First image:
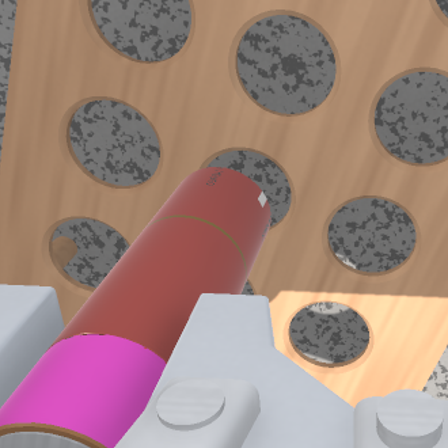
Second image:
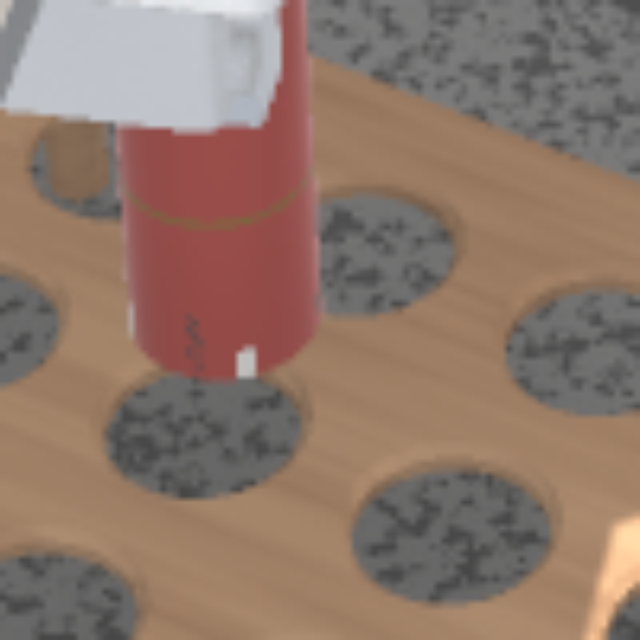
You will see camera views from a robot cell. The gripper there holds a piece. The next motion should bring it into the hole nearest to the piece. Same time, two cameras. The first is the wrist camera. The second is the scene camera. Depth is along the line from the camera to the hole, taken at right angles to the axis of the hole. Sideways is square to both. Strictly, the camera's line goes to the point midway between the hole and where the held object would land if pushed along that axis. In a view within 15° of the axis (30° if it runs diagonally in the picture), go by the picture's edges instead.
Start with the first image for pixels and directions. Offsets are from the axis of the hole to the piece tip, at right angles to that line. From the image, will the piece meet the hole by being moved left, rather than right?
No
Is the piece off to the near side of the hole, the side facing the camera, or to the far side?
near
